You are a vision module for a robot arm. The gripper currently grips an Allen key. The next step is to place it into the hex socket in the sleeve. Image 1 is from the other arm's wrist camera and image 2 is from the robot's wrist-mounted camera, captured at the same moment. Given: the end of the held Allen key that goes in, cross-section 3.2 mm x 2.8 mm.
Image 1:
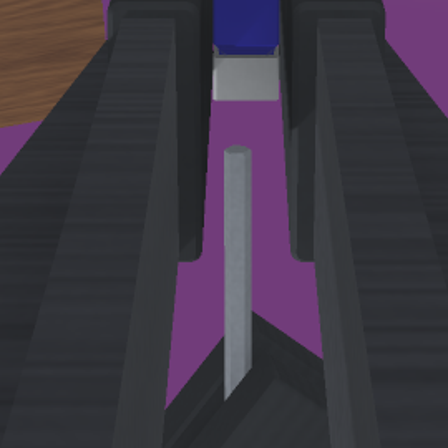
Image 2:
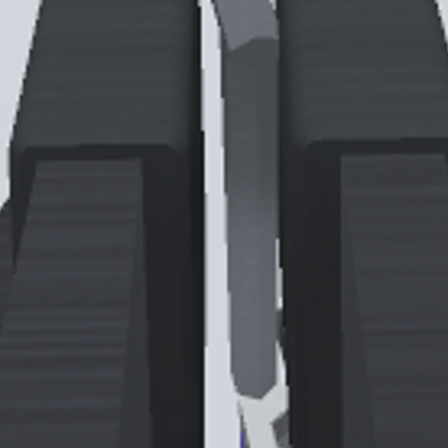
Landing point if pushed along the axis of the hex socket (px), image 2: (254, 425)
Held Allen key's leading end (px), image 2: (254, 379)
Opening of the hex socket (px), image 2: (296, 431)
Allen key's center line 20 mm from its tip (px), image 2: (251, 242)
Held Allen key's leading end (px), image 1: (237, 149)

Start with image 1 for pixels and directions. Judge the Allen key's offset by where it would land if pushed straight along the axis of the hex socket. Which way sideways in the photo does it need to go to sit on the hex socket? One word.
right

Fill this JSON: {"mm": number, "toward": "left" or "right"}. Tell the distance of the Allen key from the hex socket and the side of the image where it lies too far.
{"mm": 1.0, "toward": "left"}
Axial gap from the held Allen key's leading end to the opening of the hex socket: 7.9 mm
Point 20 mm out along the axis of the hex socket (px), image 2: (299, 305)
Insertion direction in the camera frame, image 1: [0.00, -0.99, -0.14]
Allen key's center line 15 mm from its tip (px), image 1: (238, 269)
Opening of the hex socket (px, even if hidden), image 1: (246, 91)
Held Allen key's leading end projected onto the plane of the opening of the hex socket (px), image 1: (237, 84)
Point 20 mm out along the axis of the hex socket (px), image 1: (246, 256)

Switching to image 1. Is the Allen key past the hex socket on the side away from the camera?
Yes

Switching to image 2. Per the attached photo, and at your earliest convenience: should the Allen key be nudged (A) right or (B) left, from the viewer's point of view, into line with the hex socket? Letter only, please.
A

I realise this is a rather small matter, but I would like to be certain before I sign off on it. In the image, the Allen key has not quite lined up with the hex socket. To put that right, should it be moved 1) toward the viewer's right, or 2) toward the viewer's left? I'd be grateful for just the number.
1
